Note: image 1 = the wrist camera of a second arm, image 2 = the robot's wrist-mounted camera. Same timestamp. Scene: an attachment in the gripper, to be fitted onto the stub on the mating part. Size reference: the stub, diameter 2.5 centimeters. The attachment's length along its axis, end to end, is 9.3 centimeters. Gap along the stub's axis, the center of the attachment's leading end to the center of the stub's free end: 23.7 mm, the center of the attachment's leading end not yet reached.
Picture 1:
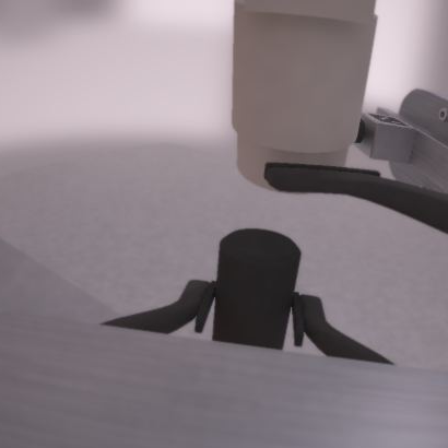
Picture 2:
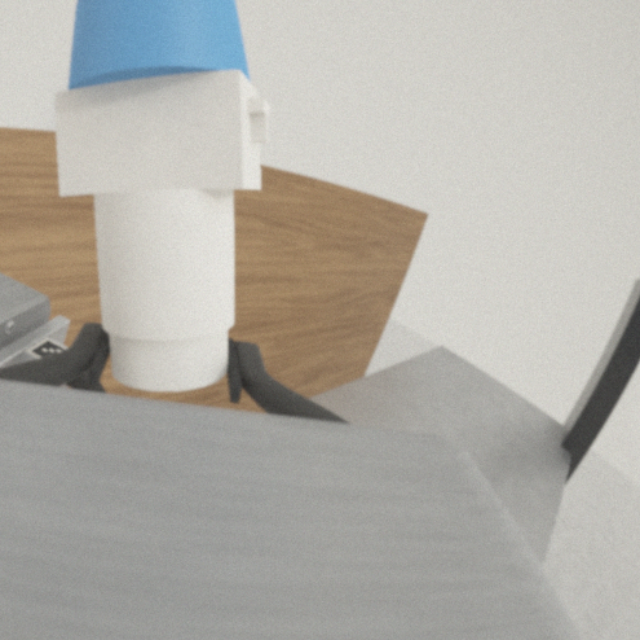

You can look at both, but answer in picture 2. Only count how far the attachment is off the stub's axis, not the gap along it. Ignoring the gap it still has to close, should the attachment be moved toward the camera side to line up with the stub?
No

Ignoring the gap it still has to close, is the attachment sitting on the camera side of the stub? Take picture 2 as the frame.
Yes

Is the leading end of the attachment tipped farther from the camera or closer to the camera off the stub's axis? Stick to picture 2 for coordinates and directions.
closer

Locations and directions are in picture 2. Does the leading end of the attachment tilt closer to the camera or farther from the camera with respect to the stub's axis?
closer

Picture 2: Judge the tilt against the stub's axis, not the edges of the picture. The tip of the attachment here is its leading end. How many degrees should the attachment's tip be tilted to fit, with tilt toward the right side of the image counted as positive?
-15°
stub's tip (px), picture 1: (261, 241)
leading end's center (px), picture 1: (290, 166)
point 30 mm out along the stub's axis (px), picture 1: (274, 142)
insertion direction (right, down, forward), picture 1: [-0.10, 0.81, 0.57]
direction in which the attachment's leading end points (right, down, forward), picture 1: [-0.02, 0.63, 0.78]
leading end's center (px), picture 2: (169, 369)
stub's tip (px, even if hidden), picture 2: (154, 431)
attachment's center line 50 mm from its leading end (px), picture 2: (162, 171)
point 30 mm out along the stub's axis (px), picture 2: (178, 340)
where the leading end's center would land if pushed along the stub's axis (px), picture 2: (150, 441)
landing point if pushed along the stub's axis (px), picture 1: (278, 242)

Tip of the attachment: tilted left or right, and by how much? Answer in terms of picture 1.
Right by 2°

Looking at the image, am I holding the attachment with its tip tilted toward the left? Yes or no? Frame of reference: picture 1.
No

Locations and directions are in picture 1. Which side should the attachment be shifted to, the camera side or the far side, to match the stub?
The camera side, 0.9 mm.

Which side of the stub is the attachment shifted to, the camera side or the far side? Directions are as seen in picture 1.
The far side, 0.9 mm.
